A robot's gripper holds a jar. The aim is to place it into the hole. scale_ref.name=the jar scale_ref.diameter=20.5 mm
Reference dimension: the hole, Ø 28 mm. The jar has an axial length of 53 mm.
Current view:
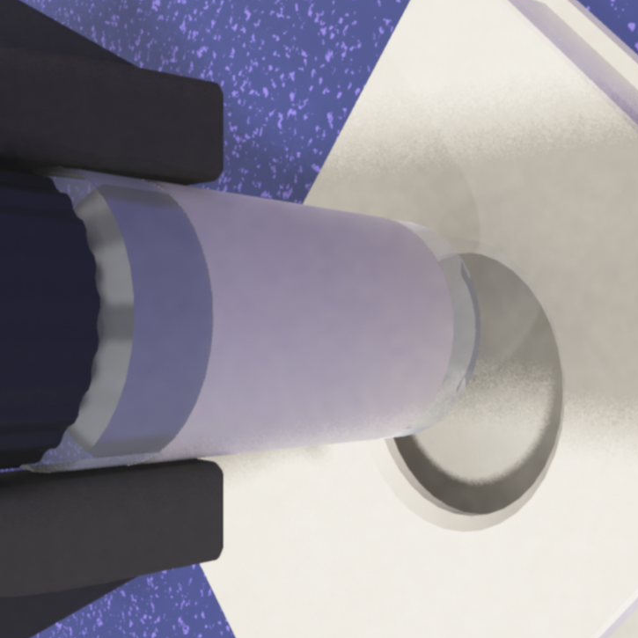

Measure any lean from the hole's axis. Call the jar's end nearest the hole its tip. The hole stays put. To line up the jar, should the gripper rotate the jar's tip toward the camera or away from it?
Rotate the tip 8° toward the camera.
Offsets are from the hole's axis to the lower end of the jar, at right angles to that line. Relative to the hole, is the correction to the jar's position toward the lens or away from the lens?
Away from the lens
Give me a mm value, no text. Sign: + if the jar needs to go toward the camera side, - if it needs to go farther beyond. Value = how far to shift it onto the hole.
-3.2
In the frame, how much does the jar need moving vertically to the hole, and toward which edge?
5.8 mm, toward the bottom edge
